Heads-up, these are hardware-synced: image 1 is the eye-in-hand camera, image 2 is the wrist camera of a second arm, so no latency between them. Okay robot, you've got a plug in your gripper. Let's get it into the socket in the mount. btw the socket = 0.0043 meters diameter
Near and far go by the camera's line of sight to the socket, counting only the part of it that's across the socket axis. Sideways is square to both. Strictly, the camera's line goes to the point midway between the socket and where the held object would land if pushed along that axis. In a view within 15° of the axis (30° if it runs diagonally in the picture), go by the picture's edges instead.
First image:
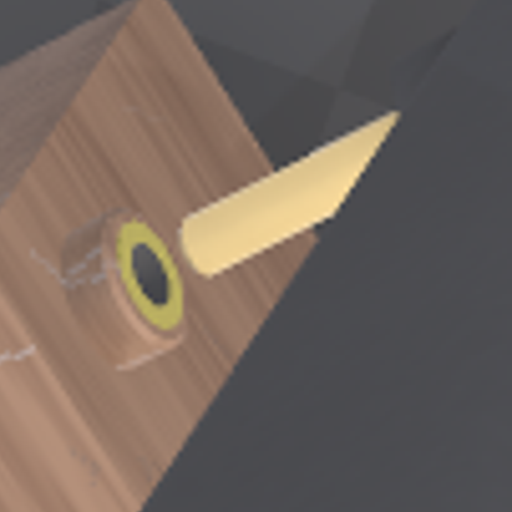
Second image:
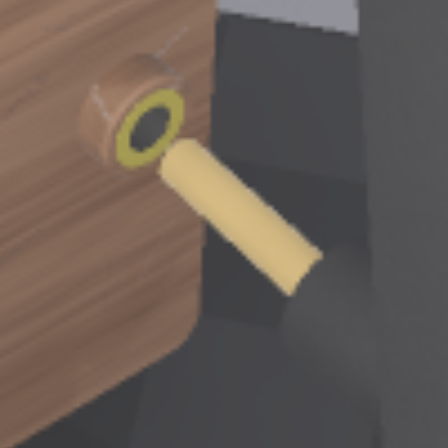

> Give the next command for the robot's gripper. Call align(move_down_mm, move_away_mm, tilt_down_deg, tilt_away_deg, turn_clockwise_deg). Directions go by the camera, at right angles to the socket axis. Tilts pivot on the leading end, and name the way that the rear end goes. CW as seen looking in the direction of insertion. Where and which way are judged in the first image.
align(0.2, -0.5, 0, 0, 0)
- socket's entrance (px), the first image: (150, 274)
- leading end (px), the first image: (191, 250)
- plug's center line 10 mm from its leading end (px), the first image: (324, 183)
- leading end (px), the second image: (174, 155)
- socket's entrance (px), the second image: (149, 128)
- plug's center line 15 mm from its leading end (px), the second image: (302, 272)
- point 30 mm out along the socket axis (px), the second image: (415, 369)
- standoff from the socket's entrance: 3.0 mm
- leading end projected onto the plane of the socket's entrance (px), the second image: (149, 133)
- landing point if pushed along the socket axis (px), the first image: (152, 270)
